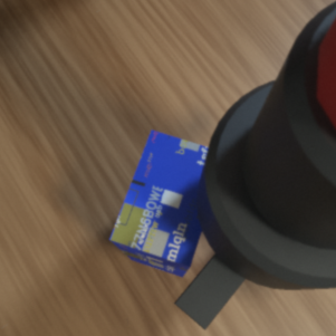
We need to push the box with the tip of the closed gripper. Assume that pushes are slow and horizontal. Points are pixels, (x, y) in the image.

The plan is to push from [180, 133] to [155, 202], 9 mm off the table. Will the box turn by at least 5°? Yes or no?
Yes

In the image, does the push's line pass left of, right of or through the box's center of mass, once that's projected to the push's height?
Left of it

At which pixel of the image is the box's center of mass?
[169, 217]

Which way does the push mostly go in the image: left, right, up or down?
down
